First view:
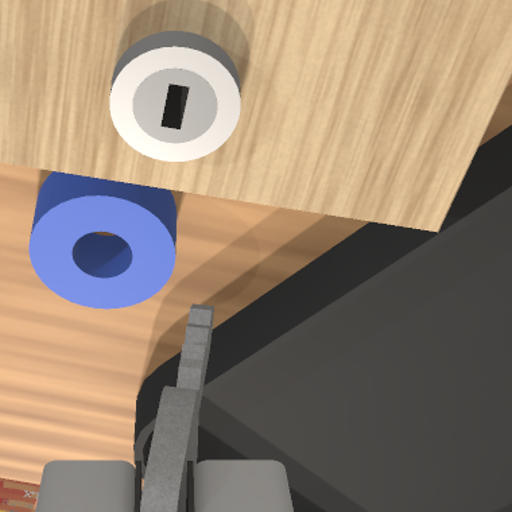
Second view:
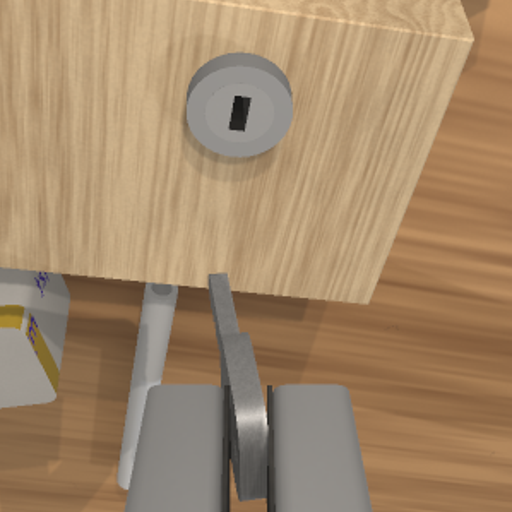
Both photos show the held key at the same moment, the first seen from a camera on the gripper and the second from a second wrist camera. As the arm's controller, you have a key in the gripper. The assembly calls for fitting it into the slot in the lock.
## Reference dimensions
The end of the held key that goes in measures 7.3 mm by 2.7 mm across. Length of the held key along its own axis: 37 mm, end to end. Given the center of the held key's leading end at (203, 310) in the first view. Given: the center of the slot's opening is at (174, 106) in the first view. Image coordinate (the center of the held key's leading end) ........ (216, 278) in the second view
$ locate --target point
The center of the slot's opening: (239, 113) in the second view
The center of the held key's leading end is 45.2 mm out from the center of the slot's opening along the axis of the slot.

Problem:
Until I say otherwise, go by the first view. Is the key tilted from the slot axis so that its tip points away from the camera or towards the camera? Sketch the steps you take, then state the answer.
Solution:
Tip at (203, 310)
30 mm back along its center line: (167, 504)
If it were straight, that would be at (202, 499)
The difference has a component of 7.4 px away from the camera
At about 5.45 px/mm, that's 7.4 / 5.45 = 1.4 mm
Its back end leans asin(1.4 / 30) = 3° that way, so its tip points towards the camera
=> Towards
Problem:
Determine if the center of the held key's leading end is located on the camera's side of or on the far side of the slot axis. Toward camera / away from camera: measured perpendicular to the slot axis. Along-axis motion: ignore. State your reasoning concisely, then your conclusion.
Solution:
The first view: tip at (203, 310), slot at (174, 106)
The second view: tip at (216, 278), slot at (239, 113)
Let g be the gap along the axis, d the offset away from the first view's camera, and s the offset to the right in the first view
s ≈ 4.6 mm
In the first view it looks 24.9 mm out along the axis: 0.54 g + 0.84 d - 0.02 s = 24.9
In the second view it looks 24.9 mm out along the axis: 0.57 g - 0.82 d - 0.02 s = 24.9
Solving: g = 45.0 mm, d = 0.8 mm
=> Far side
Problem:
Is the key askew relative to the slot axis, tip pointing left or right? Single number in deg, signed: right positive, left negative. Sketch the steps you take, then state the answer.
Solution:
Tip at (203, 310)
30 mm back along its center line: (167, 504)
If it were straight, that would be at (202, 499)
The difference has a component of 34.6 px left
At about 9.12 px/mm, that's 34.6 / 9.12 = 3.8 mm
Its back end leans asin(3.8 / 30) = 7° that way, so its tip points right
=> 7
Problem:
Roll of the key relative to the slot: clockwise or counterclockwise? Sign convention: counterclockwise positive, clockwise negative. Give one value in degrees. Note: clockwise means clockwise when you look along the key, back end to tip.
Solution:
10
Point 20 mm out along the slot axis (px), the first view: (172, 185)
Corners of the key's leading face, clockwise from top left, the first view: (192, 303), (214, 306), (213, 318), (192, 315)
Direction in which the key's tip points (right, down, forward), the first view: [0.15, -0.77, 0.62]
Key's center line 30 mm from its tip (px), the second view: (245, 428)
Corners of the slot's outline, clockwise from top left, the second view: (234, 95), (251, 97), (244, 131), (228, 129)
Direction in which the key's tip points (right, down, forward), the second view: [-0.15, -0.72, 0.68]
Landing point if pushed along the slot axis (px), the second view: (215, 110)
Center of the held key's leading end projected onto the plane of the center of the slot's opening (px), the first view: (204, 112)
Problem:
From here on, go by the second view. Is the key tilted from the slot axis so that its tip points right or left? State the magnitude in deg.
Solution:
Left, 7°
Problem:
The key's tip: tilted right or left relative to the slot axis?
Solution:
Left
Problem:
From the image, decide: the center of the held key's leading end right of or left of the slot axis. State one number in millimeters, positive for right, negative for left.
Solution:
-4.6
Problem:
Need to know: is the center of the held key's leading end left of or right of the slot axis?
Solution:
Left
